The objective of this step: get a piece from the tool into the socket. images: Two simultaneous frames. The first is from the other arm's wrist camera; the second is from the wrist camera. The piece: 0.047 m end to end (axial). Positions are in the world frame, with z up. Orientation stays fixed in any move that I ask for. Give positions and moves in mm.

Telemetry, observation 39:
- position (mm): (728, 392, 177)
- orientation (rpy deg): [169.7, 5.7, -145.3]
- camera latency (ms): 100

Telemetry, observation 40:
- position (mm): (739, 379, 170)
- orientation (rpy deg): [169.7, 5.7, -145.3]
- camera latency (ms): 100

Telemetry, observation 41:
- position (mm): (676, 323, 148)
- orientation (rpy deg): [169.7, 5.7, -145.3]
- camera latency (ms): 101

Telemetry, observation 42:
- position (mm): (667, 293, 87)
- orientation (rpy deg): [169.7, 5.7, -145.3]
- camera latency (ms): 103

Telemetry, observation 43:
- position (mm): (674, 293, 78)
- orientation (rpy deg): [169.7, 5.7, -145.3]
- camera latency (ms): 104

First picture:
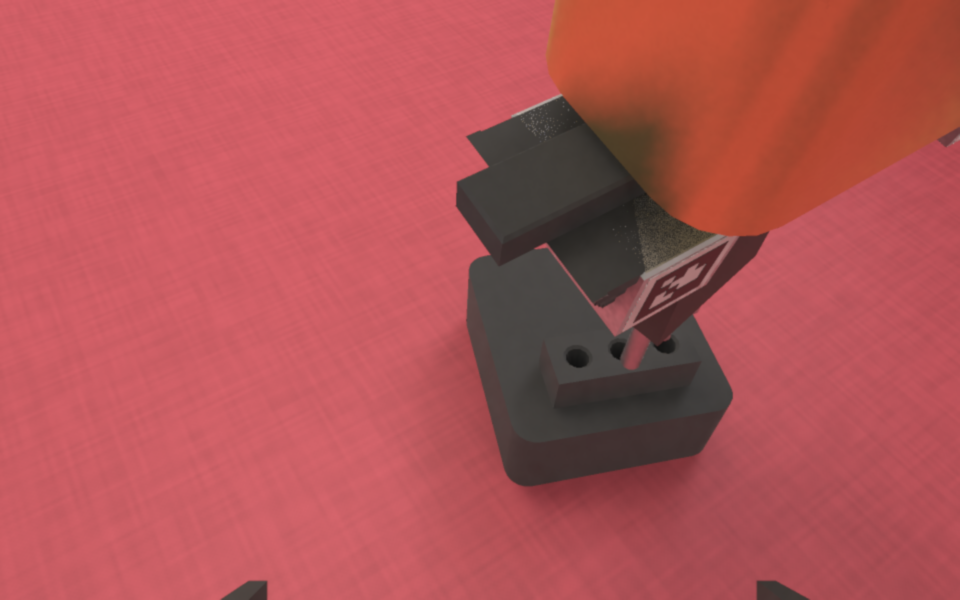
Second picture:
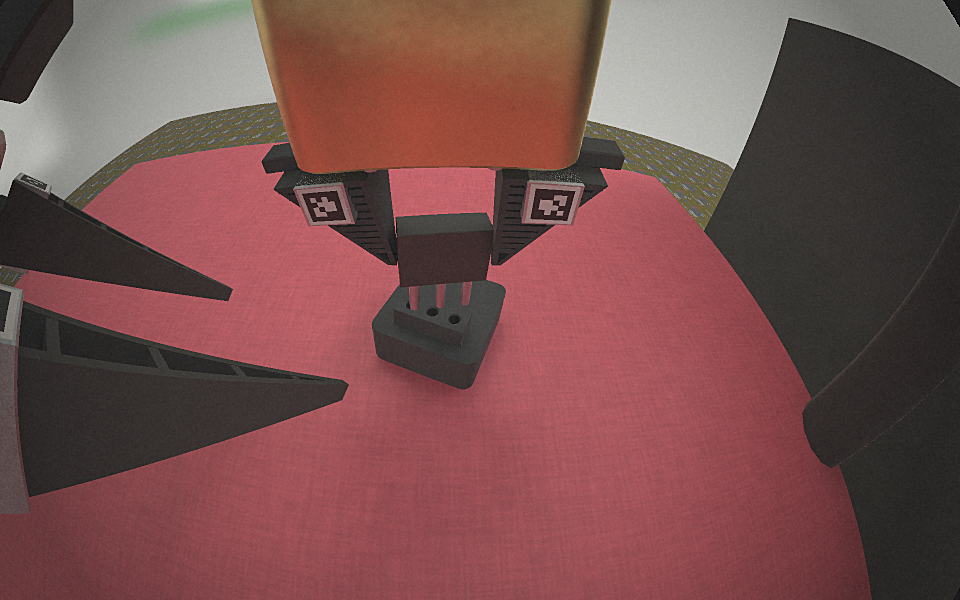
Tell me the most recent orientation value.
[169.7, 5.7, -145.3]
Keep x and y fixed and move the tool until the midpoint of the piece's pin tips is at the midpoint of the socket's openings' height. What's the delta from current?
(0, 0, -12)
